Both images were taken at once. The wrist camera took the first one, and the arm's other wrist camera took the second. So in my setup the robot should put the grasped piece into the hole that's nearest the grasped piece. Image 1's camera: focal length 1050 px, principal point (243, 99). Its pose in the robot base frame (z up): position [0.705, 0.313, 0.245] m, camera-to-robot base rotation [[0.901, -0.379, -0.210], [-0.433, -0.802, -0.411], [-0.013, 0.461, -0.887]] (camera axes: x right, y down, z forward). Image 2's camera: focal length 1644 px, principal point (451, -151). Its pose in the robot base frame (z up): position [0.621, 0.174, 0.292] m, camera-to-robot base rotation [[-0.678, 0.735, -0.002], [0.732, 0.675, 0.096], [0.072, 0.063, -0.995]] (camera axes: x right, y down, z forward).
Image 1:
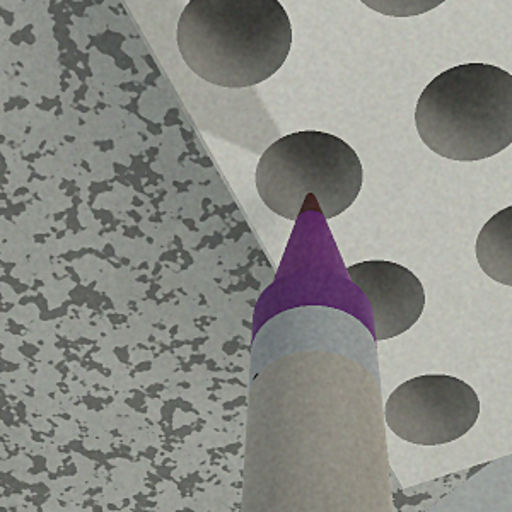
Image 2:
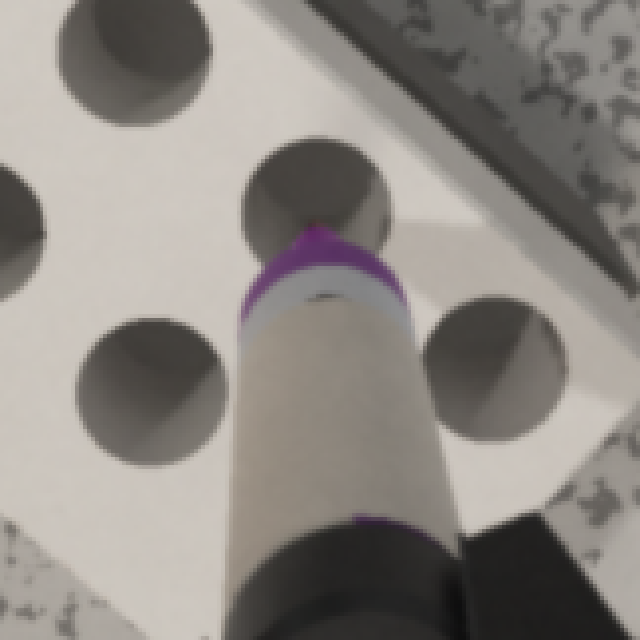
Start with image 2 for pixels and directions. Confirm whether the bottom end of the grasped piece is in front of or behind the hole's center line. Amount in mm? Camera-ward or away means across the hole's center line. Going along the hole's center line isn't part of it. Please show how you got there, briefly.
Image 2: leading end at (315, 226), hole at (316, 213)
Image 1: leading end at (310, 197), hole at (308, 177)
Let g be the gap along the axis, d the offset away from image 2's camera, and s the offset to the right in image 2
s ≈ 0.0 mm
In image 2 it looks 1.8 mm out along the axis: 0.28 g + 0.96 d = 1.8
In image 1 it looks 3.6 mm out along the axis: 0.53 g - 0.74 d - 0.42 s = 3.6
Solving: g = 6.7 mm, d = -0.1 mm
Answer: in front, 0.1 mm
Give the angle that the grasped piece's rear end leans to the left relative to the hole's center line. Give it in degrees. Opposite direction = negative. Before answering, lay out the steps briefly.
Leading end at (315, 226)
50 mm back along its center line: (329, 376)
If it were straight, that would be at (310, 374)
The difference has a component of 18.8 px to the right
At about 10.12 px/mm, that's 18.8 / 10.12 = 1.9 mm
Its rear end leans asin(1.9 / 50) = 2° that way, so its leading end points to the left
Answer: -2
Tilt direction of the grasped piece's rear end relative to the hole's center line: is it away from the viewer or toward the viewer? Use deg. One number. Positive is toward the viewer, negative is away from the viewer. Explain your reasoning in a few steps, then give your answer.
Leading end at (315, 226)
50 mm back along its center line: (329, 376)
If it were straight, that would be at (310, 374)
The difference has a component of 2.0 px away from the viewer
At about 9.94 px/mm, that's 2.0 / 9.94 = 0.2 mm
Its rear end leans asin(0.2 / 50) = 0° that way
Answer: 0
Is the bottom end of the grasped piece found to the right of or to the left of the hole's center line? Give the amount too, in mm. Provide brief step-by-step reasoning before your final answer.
Leading end at (315, 226), hole at (316, 213)
Gap along the axis ≈ 6.6 mm
Pushed straight in, it lands at (316, 212)
Its miss has a component of 0.2 px to the left
Scale that way ≈ 7.52 px/mm
Offset = 0.2 / 7.52 = 0.0 mm
Answer: 0.0 mm
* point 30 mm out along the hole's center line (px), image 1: (316, 274)
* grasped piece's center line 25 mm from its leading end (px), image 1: (312, 278)
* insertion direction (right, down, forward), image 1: [0.01, -0.46, 0.89]
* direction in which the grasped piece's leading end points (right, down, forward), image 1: [0.05, -0.44, 0.89]
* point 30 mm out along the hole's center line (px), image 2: (314, 286)
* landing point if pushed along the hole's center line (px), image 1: (308, 178)
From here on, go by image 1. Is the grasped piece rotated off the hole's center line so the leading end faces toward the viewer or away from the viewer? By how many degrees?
away, 1°
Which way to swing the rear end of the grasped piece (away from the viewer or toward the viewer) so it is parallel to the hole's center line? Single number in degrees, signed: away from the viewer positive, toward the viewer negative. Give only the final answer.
1
